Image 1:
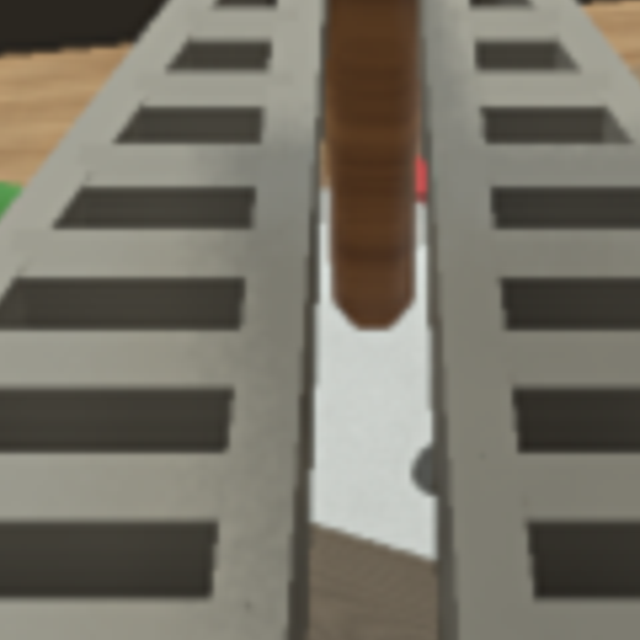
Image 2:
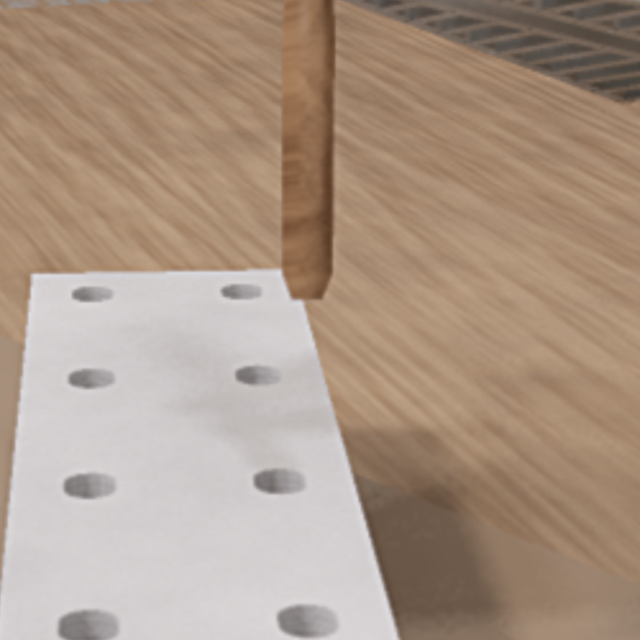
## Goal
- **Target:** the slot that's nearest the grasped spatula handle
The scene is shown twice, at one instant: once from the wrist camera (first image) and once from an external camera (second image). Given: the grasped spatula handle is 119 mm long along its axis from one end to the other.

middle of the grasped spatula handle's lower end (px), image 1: (373,316)
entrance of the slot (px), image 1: (454,469)
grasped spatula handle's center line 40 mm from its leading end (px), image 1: (372,41)
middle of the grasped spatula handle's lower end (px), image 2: (306,300)
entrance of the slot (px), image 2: (280,481)
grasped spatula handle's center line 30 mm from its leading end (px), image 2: (308,94)
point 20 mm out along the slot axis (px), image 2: (280,358)
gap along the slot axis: 29.1 mm
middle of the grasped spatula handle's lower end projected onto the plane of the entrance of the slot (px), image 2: (304,481)
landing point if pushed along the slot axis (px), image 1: (438,495)

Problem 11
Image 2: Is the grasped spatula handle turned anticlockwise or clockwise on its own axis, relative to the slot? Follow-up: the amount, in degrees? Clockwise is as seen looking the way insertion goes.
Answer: anticlockwise, 25°

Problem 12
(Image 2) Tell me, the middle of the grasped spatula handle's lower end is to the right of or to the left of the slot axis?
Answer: right

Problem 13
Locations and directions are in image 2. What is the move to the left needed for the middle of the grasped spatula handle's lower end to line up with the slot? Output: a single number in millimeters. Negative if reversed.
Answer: +3.8

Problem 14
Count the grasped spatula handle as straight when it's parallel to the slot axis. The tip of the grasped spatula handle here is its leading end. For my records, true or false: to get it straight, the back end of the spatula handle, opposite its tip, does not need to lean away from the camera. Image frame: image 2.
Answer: True

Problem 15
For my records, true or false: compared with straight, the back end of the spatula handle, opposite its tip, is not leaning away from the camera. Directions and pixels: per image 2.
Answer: False

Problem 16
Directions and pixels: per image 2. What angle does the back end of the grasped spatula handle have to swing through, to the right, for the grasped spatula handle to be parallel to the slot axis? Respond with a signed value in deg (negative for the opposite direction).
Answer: 0

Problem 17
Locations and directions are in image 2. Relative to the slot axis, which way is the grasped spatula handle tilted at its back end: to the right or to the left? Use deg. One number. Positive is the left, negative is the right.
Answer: 0
